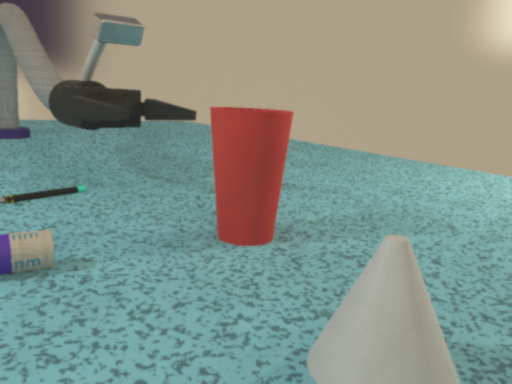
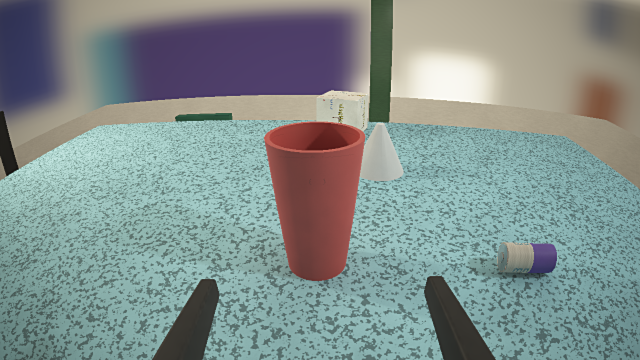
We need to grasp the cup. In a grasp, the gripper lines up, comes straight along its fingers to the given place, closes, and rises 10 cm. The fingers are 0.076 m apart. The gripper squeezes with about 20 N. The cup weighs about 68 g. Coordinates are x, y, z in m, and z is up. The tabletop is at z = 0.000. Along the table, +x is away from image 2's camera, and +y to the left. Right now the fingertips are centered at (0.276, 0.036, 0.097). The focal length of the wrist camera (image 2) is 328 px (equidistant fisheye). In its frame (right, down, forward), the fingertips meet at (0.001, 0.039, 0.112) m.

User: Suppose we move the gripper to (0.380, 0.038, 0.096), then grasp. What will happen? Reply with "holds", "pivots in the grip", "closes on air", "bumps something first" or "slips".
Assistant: slips
